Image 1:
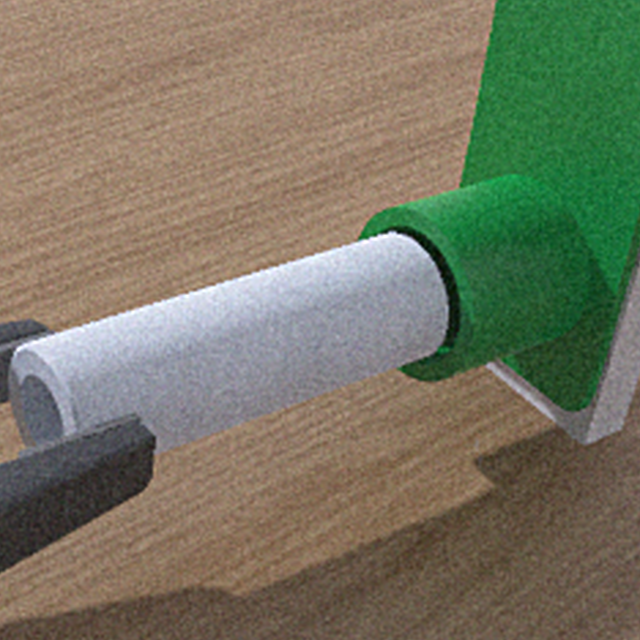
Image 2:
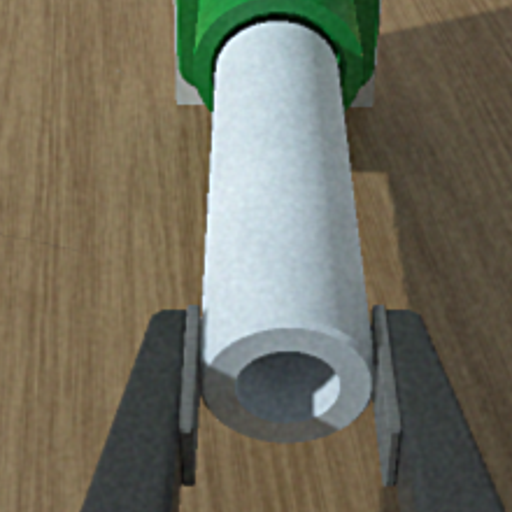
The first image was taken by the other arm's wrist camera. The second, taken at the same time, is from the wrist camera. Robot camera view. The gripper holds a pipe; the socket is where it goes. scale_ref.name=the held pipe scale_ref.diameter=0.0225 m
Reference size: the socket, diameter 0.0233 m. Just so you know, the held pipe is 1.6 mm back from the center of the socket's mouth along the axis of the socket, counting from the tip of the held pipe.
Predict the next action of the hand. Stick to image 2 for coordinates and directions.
It's lined up and straight, so slide it straight in.
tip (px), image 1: [404, 295]
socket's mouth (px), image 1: [411, 295]
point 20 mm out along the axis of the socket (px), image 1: [323, 324]
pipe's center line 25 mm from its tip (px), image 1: [291, 333]
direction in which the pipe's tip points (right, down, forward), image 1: [0.87, -0.29, 0.40]
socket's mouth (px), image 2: [278, 71]
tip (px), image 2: [276, 74]
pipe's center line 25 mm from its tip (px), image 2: [279, 158]
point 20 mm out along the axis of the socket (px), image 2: [280, 134]
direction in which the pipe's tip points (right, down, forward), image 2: [0.00, -0.52, 0.85]
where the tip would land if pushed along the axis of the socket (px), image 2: [276, 70]
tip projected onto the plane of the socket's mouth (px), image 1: [410, 293]
